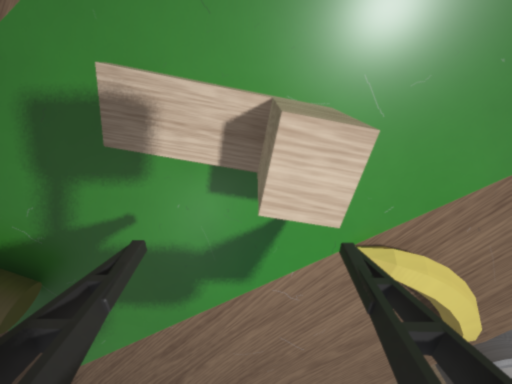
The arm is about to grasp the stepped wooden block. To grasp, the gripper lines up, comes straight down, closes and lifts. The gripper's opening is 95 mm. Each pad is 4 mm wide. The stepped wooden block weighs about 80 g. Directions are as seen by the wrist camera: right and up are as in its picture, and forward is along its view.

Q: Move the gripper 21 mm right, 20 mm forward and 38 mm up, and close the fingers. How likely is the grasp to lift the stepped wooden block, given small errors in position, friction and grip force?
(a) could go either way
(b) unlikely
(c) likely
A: c

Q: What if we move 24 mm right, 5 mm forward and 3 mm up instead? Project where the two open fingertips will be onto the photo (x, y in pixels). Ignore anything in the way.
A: [198, 237] and [382, 239]

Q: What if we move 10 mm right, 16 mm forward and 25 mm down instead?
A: [178, 283] and [347, 285]

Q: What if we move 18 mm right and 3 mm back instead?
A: [182, 246] and [379, 248]

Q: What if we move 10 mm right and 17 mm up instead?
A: [166, 209] and [359, 212]

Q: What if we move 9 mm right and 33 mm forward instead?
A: [184, 233] and [334, 235]

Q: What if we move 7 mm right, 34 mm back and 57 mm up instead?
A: [121, 102] and [391, 107]

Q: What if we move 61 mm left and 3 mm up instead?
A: [21, 239] and [215, 241]

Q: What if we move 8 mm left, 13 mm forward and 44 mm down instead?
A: [142, 321] and [316, 322]
